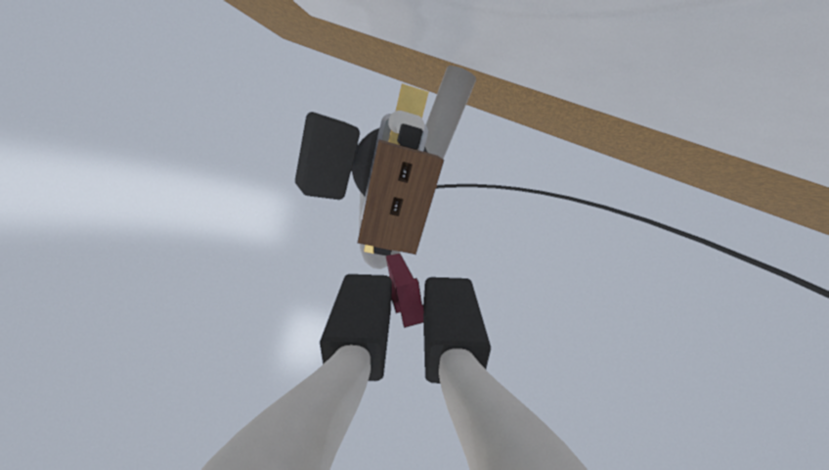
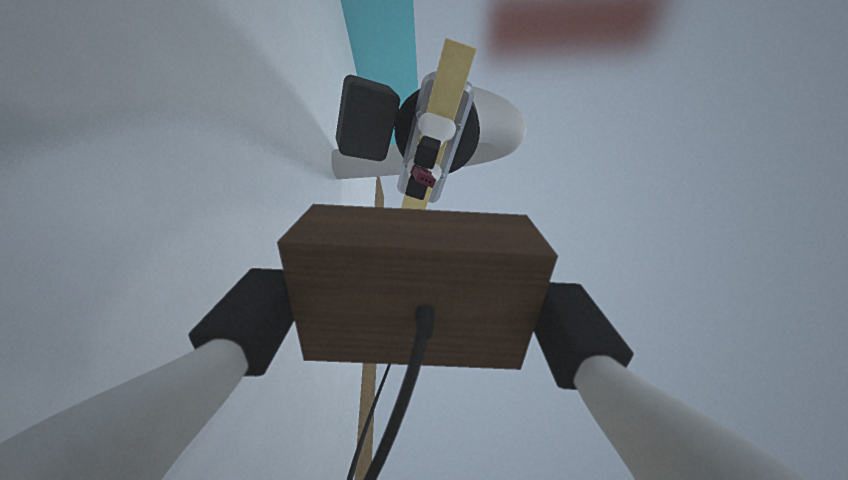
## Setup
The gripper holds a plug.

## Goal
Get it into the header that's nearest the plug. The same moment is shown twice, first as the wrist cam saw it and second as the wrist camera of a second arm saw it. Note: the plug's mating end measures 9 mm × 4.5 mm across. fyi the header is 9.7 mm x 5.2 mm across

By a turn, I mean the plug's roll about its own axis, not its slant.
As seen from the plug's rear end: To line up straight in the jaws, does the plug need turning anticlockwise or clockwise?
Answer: Clockwise
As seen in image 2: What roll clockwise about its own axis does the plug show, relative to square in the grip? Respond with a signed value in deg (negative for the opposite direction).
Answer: 11
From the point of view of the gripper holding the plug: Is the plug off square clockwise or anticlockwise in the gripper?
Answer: Anticlockwise
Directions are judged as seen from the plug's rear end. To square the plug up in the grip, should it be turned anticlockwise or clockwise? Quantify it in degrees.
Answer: 11° clockwise
